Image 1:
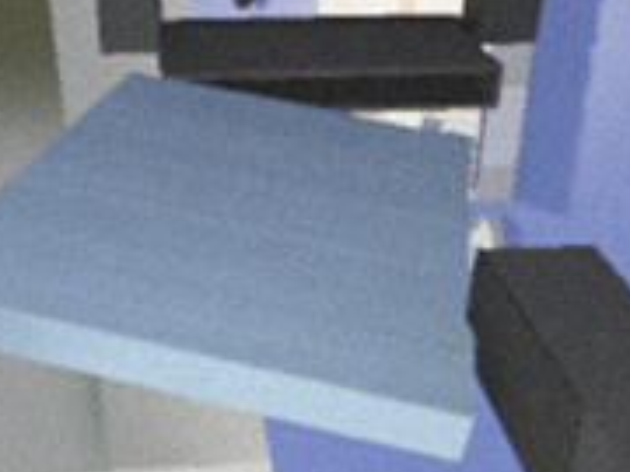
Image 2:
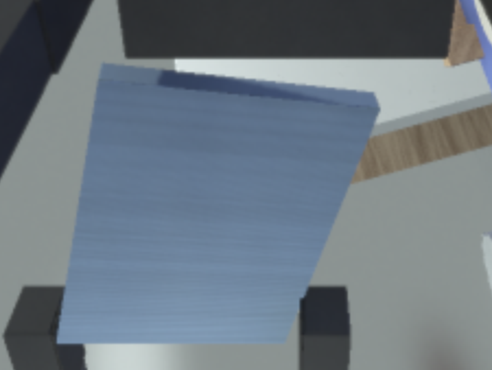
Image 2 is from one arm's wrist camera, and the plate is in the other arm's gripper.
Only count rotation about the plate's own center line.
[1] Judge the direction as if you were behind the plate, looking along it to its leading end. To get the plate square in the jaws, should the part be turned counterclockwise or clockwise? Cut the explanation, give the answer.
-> counterclockwise
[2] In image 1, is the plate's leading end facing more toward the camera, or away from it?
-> away
